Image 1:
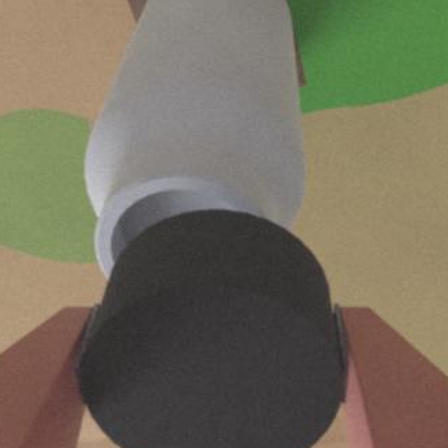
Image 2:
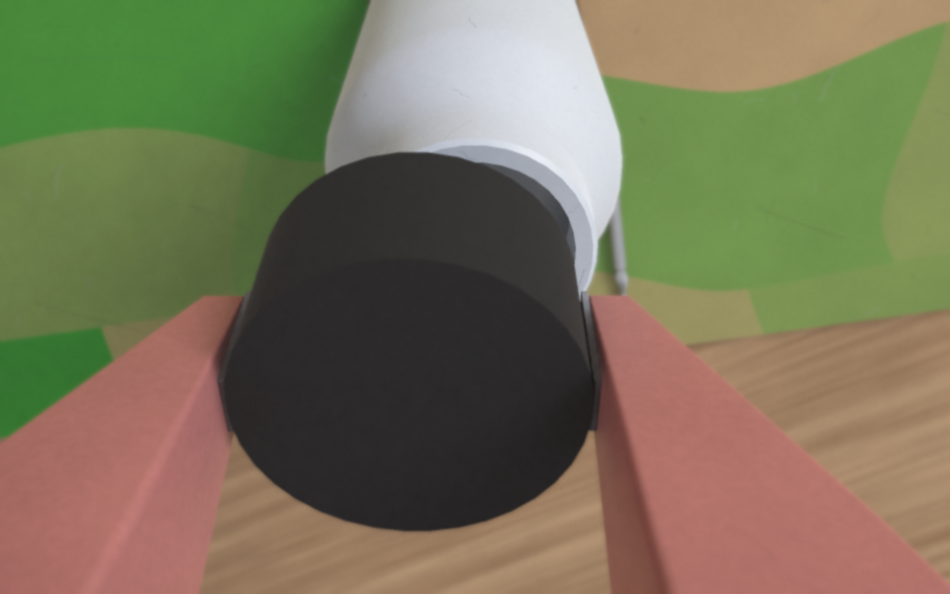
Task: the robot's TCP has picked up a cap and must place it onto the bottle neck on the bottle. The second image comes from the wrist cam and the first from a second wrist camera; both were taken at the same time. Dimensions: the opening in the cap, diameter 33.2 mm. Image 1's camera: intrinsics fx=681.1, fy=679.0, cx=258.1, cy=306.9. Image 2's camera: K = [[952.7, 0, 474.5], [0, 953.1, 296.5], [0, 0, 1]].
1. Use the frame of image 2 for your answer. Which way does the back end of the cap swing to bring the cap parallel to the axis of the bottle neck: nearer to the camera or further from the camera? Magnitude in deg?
nearer, 4.2°

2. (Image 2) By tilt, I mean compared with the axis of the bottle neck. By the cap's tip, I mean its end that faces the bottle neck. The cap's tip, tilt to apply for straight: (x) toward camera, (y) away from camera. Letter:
y

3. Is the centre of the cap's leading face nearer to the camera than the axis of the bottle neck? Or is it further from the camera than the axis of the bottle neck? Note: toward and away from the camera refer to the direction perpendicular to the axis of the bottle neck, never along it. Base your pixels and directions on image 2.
nearer

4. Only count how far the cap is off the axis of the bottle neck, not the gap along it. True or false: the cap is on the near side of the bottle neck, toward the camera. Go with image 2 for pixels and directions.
True

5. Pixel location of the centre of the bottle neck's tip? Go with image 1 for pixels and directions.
(185, 253)

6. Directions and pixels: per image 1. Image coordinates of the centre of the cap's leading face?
(219, 307)

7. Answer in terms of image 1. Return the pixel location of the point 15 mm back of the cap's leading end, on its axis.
(214, 368)

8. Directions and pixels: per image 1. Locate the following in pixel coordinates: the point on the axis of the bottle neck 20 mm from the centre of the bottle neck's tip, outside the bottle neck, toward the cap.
(174, 331)

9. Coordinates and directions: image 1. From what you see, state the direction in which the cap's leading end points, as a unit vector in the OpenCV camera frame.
[0.00, -0.59, 0.81]

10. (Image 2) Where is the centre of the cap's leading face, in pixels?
(419, 290)

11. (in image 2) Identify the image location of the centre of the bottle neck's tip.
(474, 255)

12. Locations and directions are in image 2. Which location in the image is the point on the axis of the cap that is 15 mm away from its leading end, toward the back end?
(412, 376)

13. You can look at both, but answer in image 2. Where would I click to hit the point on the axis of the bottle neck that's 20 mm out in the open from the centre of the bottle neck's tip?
(474, 346)

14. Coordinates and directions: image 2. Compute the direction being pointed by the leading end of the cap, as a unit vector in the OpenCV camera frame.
[0.00, -0.59, 0.81]

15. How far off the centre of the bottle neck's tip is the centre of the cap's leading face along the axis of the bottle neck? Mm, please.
12 mm

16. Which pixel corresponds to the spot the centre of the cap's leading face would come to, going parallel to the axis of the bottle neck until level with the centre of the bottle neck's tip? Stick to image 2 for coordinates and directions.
(423, 241)

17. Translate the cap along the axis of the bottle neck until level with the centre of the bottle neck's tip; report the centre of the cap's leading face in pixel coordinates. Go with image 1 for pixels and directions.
(222, 263)
